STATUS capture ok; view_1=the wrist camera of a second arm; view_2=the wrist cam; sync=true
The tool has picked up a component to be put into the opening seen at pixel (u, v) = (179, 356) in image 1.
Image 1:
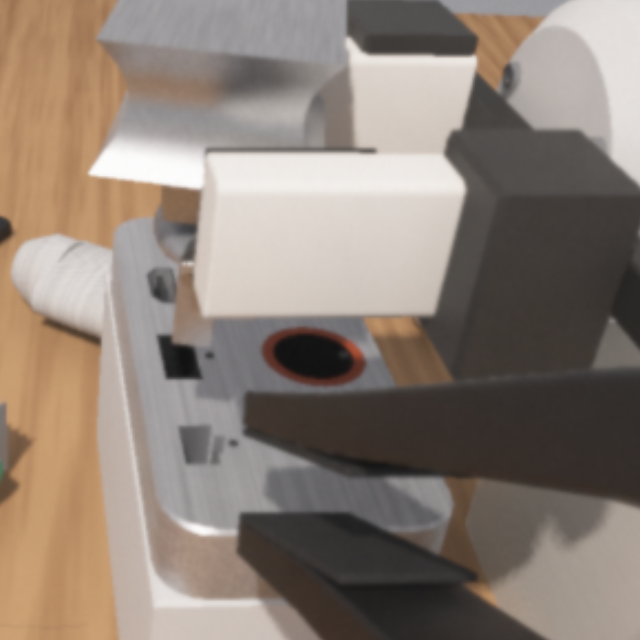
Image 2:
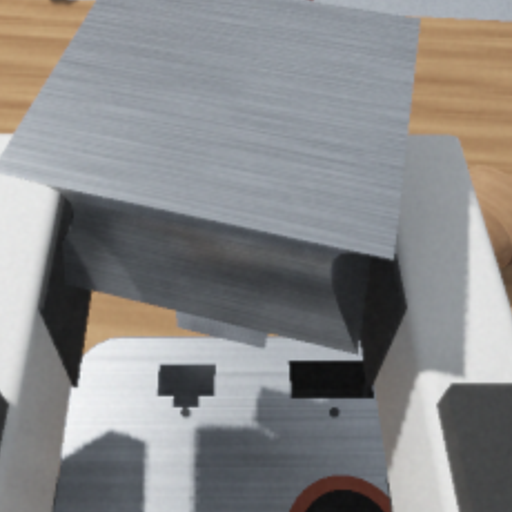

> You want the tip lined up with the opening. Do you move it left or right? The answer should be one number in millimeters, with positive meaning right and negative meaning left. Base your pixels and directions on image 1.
-2.6

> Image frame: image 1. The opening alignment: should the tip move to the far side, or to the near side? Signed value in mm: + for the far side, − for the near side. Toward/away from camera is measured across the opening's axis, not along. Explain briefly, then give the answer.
Image 1: tip at (195, 322), opening at (179, 356)
Image 2: tip at (225, 321), opening at (330, 379)
Let g be the gap along the axis, d the offset away from image 1's camera, and s the offset to the right in image 1
s ≈ 2.6 mm
In image 1 it looks 6.7 mm out along the axis: 0.82 g + 0.57 d = 6.7
In image 2 it looks -20.8 mm across the axis (right is positive): 0.98 d + 0.2 s = -20.8
Solving: g = 23.3 mm, d = -21.8 mm
So: 21.8

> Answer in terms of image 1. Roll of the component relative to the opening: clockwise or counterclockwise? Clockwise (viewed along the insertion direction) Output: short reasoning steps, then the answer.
Across its tip, its midline runs from (177, 320) to (213, 325)
Matched to the opening, that would run from (177, 322) to (213, 322)
So it's rolled about 15° clockwise
So: Clockwise

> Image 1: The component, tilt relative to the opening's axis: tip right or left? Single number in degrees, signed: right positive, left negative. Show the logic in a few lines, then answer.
Tip at (195, 322)
50 mm back along its center line: (224, 67)
If it were straight, that would be at (223, 67)
The difference has a component of 0.7 px right
At about 6.13 px/mm, that's 0.7 / 6.13 = 0.1 mm
Its back end leans asin(0.1 / 50) = 0° that way
So: 0

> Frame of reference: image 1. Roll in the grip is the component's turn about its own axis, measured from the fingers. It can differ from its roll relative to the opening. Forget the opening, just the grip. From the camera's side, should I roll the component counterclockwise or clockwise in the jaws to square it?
counterclockwise

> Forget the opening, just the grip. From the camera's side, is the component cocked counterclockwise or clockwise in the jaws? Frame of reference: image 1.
clockwise

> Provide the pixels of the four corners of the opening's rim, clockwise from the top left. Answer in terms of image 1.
(156, 334), (191, 334), (202, 379), (165, 379)

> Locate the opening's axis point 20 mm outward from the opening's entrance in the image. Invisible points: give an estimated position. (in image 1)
(187, 277)

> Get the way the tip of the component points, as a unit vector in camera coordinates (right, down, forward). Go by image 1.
[-0.04, 0.83, 0.56]

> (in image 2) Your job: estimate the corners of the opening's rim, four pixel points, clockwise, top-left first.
(288, 361), (369, 361), (374, 398), (291, 398)

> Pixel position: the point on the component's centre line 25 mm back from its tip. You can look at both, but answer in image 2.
(226, 248)

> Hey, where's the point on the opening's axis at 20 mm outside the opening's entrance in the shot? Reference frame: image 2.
(344, 337)

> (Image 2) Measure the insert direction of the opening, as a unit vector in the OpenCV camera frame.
[0.00, 0.64, 0.77]

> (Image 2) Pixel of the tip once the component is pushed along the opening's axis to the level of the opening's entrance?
(225, 371)

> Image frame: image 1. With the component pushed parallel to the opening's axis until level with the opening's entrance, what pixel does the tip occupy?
(184, 418)
